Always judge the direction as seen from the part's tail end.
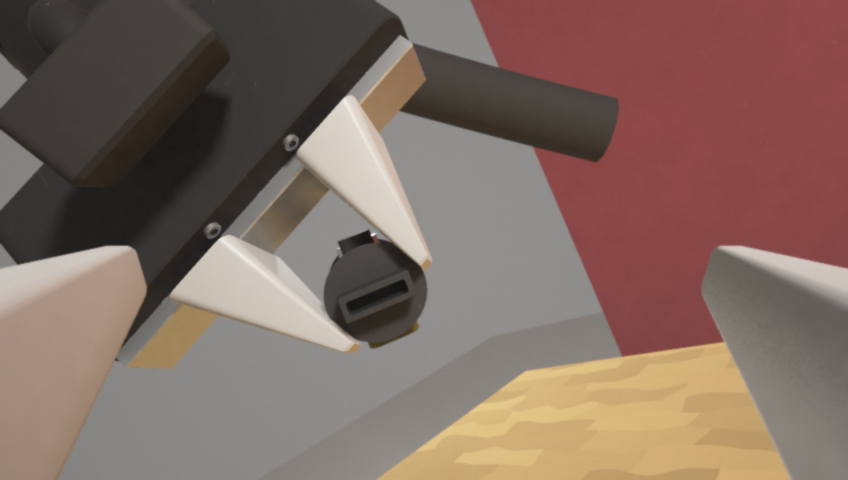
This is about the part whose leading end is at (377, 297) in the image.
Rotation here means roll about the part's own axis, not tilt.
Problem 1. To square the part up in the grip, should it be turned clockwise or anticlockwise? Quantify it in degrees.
27° clockwise
